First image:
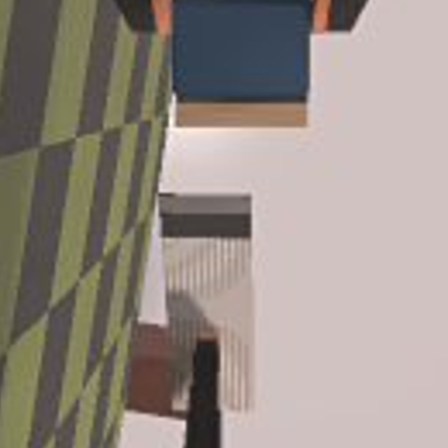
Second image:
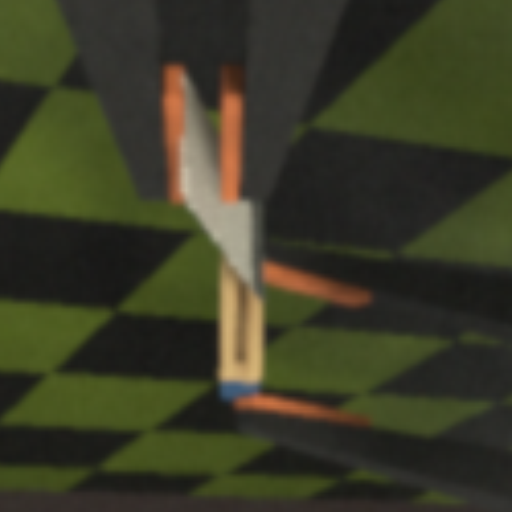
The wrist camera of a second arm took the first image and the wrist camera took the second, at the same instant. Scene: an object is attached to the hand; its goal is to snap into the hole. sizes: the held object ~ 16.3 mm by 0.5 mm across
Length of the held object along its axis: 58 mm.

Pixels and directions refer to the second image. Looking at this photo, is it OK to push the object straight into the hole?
No. Swing the object's tail end 11° to the right, pivoting on its tip. Turn it 3° clockwise, as seen from its tail end. Shift the object 3.1 mm to the left and 6.3 mm toward the bottom of the picture. Then slide it straight in.
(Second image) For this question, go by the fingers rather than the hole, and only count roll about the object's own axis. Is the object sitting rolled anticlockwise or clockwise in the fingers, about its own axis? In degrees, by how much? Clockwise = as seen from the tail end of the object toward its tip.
1° anticlockwise
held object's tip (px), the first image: (204, 195)
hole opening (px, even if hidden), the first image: (241, 120)
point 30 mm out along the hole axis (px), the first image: (241, 266)
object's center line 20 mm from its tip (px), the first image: (208, 276)
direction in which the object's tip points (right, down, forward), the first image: [-0.01, -0.81, -0.58]
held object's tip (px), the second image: (261, 253)
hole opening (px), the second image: (241, 310)
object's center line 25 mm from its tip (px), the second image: (233, 210)
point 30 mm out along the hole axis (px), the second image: (244, 264)
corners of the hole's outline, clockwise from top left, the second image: (237, 260), (247, 260), (246, 361), (235, 361)
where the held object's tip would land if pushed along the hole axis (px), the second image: (259, 274)
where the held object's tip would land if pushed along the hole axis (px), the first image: (203, 127)
